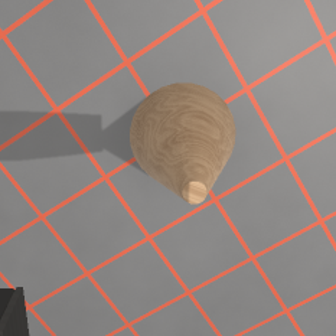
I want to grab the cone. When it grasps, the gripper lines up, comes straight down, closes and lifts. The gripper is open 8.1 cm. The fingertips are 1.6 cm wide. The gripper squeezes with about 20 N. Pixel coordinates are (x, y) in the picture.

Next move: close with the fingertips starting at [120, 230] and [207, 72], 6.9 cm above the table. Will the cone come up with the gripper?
No.
